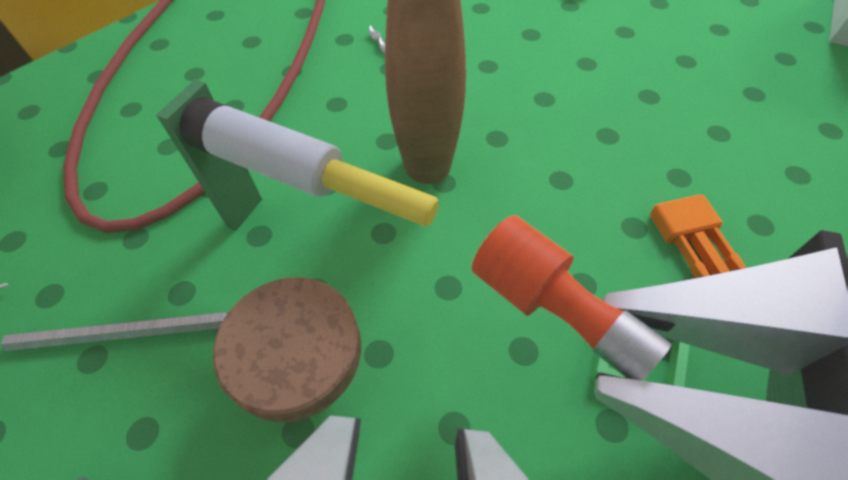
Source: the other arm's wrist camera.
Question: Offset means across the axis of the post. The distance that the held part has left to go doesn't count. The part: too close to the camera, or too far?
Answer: Too far

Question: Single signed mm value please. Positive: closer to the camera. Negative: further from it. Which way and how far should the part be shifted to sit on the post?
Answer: 3.2

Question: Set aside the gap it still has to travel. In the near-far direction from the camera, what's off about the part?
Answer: It's too far from the camera.

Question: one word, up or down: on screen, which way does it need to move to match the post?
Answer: up

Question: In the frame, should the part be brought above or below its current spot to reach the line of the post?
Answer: Above

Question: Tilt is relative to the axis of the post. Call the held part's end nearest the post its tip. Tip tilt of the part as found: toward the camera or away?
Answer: As found, the tip is tilted 11° away from the camera.

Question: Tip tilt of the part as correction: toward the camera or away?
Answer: As correction, the tip should be tilted 11° toward the camera.

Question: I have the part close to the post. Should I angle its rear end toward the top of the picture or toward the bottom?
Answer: Top

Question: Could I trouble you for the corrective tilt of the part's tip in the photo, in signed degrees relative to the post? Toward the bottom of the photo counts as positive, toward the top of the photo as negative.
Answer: +15°
